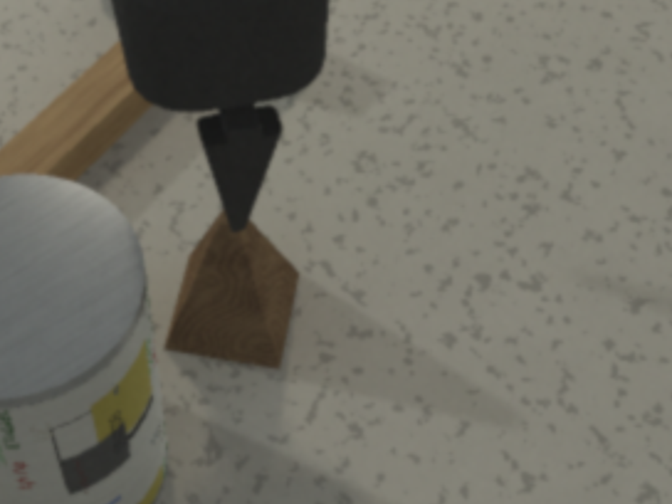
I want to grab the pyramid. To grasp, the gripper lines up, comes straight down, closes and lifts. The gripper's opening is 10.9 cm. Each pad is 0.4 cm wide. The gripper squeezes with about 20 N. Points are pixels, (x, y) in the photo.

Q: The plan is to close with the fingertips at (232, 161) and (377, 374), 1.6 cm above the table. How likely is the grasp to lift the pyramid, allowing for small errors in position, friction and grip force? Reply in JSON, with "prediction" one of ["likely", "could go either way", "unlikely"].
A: {"prediction": "unlikely"}
